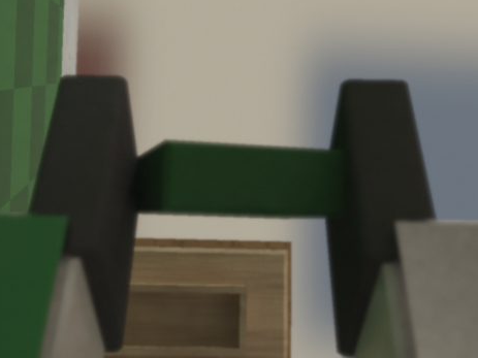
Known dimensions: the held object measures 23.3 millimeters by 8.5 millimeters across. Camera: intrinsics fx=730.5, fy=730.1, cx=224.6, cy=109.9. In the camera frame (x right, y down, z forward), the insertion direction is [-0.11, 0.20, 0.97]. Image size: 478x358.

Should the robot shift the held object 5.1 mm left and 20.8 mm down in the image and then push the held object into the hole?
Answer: No. Swing the held object's back end 8.5° left and 3.0° up in the image, pivoting on its leading end. Then make that move, and push it straight in.
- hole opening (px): (170, 320)
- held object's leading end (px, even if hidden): (210, 188)
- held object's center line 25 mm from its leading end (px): (258, 179)
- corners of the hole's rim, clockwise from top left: (101, 291), (240, 293), (239, 348), (98, 347)

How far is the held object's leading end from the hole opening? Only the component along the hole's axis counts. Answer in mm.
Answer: Can't tell exactly from nearly end-on: probably 13 to 27 mm. A look from the side would settle it.
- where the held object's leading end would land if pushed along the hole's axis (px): (201, 198)
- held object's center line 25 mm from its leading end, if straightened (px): (228, 168)
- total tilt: 9.0°
